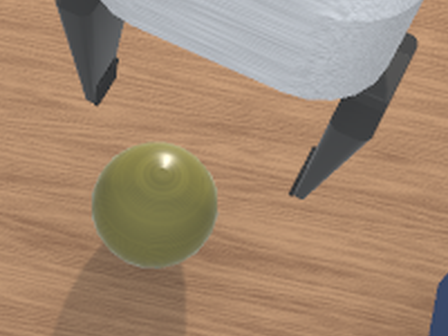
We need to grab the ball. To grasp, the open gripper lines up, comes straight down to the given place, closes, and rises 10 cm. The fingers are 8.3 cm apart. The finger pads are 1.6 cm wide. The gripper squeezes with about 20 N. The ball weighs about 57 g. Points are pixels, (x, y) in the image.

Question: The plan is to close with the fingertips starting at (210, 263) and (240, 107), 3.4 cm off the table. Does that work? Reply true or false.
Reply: false
